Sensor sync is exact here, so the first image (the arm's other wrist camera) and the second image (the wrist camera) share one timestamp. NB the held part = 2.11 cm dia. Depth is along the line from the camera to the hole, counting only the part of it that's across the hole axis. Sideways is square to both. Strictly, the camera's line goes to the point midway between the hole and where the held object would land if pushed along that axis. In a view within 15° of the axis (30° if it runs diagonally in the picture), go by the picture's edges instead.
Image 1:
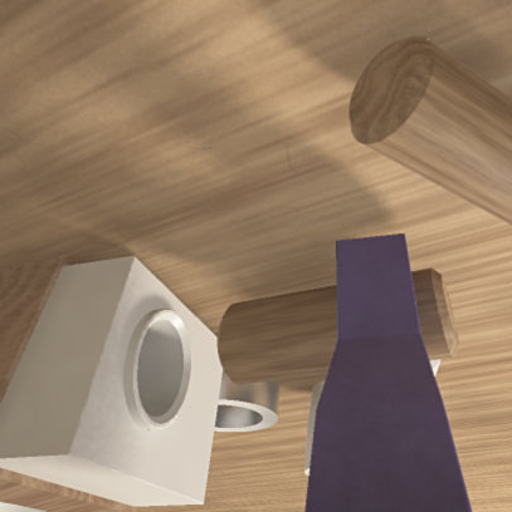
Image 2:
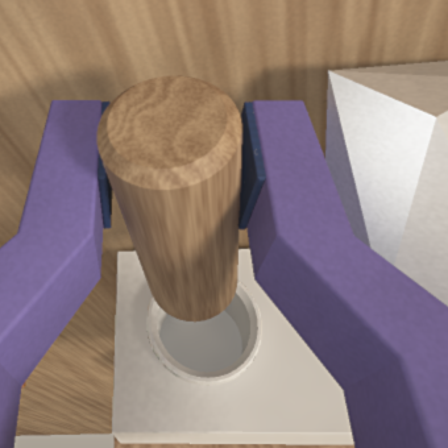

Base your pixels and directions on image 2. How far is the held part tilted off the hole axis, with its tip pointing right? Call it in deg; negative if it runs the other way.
+5
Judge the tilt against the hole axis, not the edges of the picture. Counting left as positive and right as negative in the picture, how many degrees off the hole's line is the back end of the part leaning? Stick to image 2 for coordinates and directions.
5°
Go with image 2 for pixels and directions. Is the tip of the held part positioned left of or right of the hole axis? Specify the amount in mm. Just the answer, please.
Left, 3.9 mm
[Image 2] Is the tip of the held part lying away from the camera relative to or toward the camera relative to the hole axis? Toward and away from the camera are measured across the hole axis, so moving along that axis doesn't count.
Away
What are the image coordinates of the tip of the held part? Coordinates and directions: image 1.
[232, 343]
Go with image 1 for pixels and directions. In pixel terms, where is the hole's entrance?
[167, 365]
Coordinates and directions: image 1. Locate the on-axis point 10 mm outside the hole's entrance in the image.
[198, 362]
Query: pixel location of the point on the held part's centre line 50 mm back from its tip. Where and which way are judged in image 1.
[407, 316]
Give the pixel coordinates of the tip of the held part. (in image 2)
[192, 279]
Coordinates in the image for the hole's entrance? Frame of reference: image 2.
[203, 319]
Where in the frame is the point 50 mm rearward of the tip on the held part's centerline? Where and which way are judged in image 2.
[173, 162]
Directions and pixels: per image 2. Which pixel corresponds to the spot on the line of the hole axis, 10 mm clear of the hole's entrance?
[205, 307]
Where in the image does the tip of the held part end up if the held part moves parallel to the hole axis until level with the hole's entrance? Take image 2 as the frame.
[190, 309]
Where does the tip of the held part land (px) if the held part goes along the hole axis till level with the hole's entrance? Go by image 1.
[163, 350]
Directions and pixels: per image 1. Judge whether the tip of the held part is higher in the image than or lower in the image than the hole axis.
Higher
